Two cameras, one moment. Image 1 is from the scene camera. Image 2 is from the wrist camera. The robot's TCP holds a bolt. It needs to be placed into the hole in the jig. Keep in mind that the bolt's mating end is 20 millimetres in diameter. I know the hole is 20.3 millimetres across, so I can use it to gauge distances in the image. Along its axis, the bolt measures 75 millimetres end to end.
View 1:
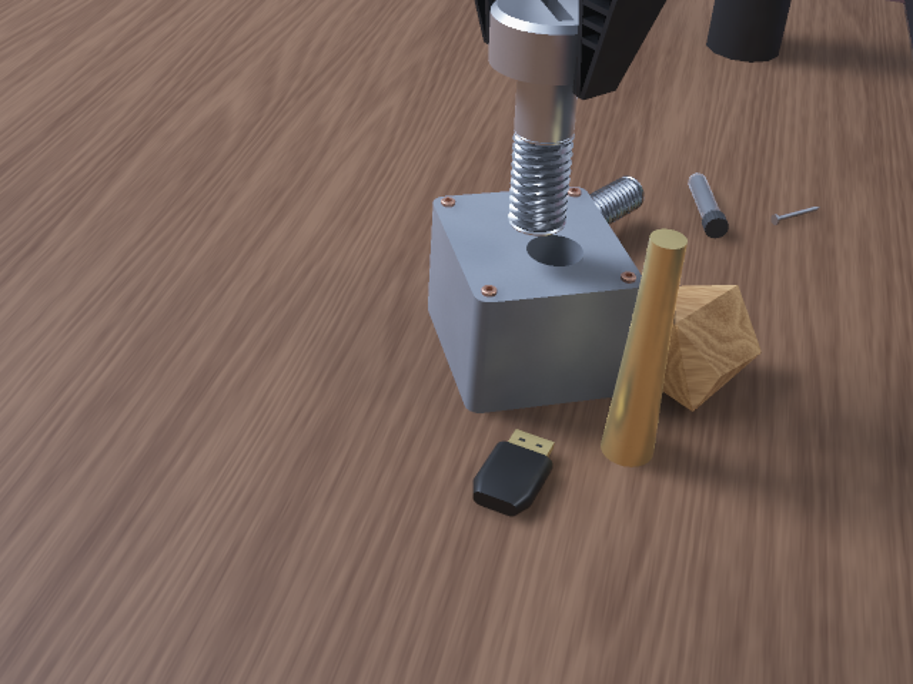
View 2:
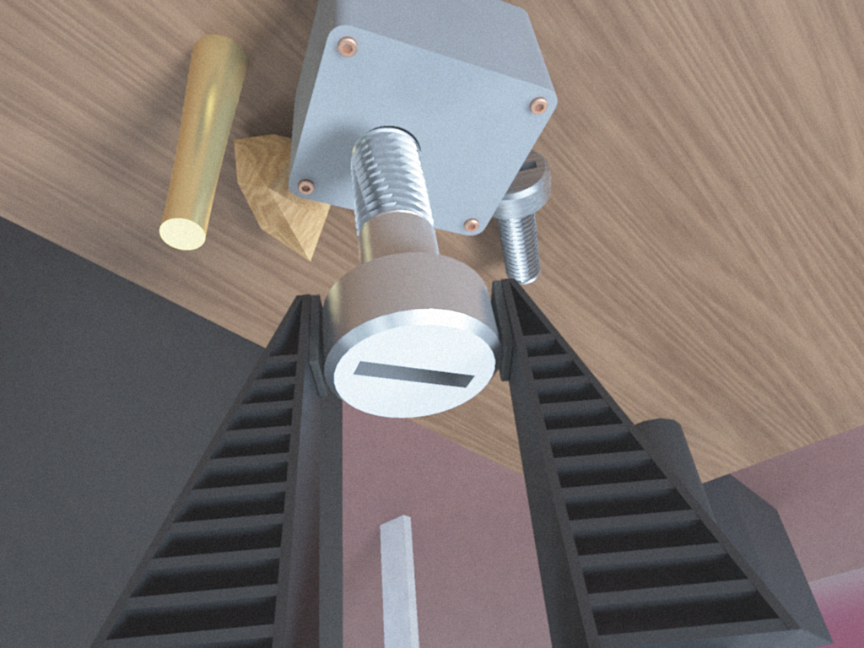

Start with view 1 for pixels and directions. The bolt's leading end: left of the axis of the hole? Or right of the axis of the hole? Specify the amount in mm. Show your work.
Tip at [536, 222], hole at [555, 250]
Gap along the axis ≈ 15.1 mm
Pushed straight in, it lands at [532, 260]
Its miss has a component of 21.0 px left
Scale that way ≈ 2.87 px/mm
Offset = 21.0 / 2.87 = 7.3 mm
Final answer: Left, 7.3 mm
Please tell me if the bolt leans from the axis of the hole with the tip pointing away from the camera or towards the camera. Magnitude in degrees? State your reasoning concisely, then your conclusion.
If it were straight, the bolt would be seen about 59° from end-on
It's seen about 60° from end-on
Its tail end leans 60 - 59 = 1° away from the camera, so its tip points towards the camera
Final answer: Towards, 1 deg
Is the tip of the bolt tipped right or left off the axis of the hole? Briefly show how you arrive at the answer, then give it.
Tip at [536, 222]
50 mm back along its center line: [547, 83]
If it were straight, that would be at [552, 86]
The difference has a component of 5.4 px left
At about 3.2 px/mm, that's 5.4 / 3.2 = 1.7 mm
Its tail end leans asin(1.7 / 50) = 2° that way, so its tip points right
Final answer: Right
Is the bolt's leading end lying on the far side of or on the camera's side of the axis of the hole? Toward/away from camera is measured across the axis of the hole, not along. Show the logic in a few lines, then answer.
View 1: tip at [536, 222], hole at [555, 250]
View 2: tip at [385, 155], hole at [388, 153]
Let g be the gap along the axis, d the offset away from view 1's camera, and s the offset to the right in view 1
s ≈ -7.3 mm
In view 1 it looks 8.5 mm out along the axis: 0.84 g + 0.54 d + 0.01 s = 8.5
In view 2 it looks -0.9 mm across the axis (right is positive): 0.74 d - 0.68 s = -0.9
Solving: g = 15.3 mm, d = -7.9 mm
Final answer: Camera's side
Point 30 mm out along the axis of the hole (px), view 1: [564, 175]
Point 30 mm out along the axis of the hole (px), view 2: [393, 220]
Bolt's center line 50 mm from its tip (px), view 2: [403, 287]
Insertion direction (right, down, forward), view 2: [-0.08, -0.78, 0.62]
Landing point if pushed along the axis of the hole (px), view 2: [383, 123]
